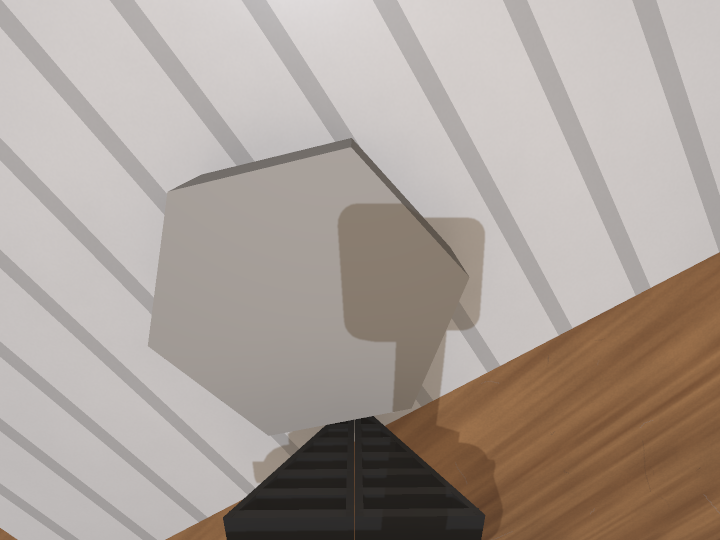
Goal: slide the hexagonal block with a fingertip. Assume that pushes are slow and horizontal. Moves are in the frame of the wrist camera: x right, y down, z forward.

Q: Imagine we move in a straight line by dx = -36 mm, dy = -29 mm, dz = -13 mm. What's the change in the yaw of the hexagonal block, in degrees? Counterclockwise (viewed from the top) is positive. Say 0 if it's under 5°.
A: -32

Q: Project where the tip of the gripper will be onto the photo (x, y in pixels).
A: (239, 350)
